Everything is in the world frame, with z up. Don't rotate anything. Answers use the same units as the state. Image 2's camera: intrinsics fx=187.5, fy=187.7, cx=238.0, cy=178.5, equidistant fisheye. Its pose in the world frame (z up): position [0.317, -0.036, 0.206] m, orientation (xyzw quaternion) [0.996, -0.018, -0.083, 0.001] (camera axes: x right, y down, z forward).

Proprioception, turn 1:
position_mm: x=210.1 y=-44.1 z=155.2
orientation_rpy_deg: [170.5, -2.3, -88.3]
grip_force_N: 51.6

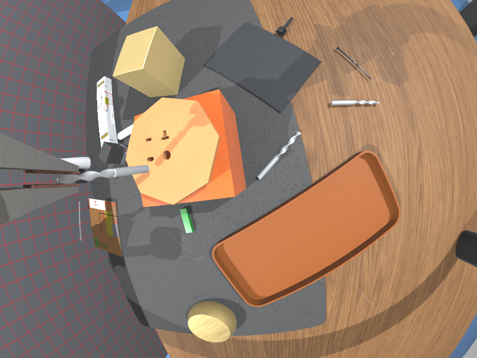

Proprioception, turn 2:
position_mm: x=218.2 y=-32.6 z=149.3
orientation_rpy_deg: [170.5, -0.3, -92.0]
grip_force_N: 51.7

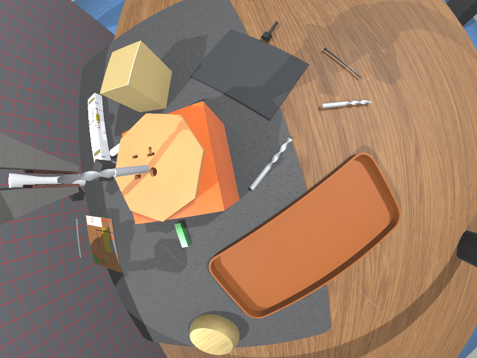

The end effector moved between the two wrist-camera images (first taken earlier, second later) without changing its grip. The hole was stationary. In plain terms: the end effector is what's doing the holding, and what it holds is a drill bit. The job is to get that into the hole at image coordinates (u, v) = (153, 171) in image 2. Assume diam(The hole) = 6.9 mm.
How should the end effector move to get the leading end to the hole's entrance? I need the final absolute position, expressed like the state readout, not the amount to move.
x=222.6 y=-35.2 z=147.6
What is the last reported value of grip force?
51.7 N
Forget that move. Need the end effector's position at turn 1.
x=210.1 y=-44.1 z=155.2
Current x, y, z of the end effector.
x=218.2 y=-32.6 z=149.3
